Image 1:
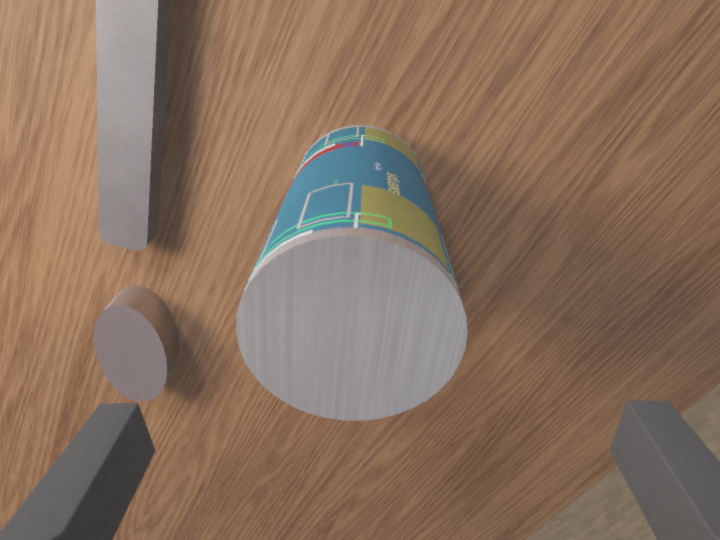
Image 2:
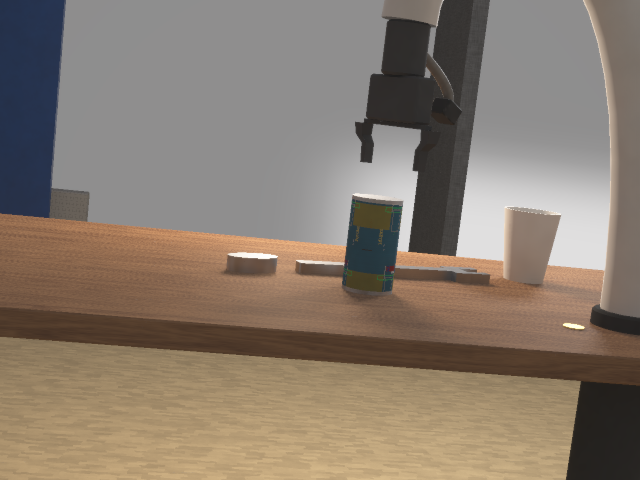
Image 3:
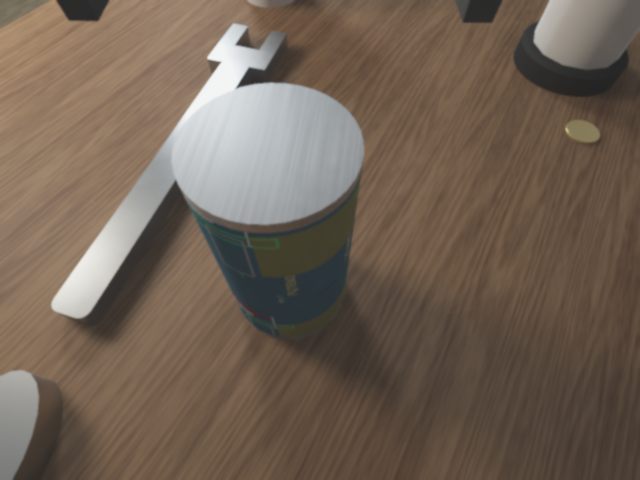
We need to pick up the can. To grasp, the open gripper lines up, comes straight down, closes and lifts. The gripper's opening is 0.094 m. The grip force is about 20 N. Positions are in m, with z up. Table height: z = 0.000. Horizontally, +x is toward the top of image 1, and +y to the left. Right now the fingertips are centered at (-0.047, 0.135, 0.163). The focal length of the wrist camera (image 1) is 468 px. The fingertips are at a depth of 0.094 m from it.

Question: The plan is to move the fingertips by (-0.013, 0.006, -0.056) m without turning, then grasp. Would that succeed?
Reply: Yes.

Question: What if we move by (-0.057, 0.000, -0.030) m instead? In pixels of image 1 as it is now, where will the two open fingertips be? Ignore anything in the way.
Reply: (227, 478) and (523, 478)

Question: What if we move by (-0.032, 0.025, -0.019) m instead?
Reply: (112, 453) and (458, 452)
